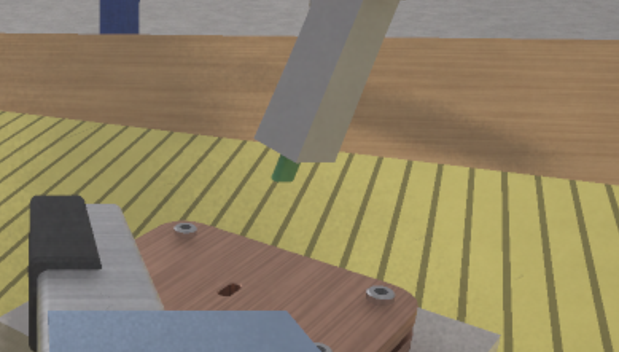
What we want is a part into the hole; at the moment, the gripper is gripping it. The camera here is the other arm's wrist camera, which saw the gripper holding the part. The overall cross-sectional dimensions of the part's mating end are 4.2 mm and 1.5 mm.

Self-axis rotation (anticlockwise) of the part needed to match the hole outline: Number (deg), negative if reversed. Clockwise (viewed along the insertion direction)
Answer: 13.2
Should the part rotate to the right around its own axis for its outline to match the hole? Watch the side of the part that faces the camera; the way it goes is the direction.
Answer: yes
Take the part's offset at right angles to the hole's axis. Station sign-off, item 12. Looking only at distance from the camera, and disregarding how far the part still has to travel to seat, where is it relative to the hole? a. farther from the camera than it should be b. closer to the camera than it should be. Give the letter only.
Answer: b
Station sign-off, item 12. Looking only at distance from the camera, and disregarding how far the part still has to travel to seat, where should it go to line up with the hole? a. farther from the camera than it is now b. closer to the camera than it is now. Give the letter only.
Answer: a
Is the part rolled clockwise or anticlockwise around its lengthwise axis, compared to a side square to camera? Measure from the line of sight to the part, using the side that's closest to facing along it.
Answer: clockwise
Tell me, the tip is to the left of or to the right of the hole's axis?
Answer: right
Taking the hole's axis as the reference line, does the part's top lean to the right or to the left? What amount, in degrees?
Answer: 15.8 degrees right
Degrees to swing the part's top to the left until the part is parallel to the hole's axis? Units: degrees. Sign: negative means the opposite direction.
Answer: 15.8
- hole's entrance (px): [229, 288]
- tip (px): [281, 179]
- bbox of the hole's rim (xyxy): [218, 282, 240, 295]
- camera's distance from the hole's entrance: 13.2 cm
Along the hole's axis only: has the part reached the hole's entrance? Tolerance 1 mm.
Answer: no
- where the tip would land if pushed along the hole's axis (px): [269, 304]
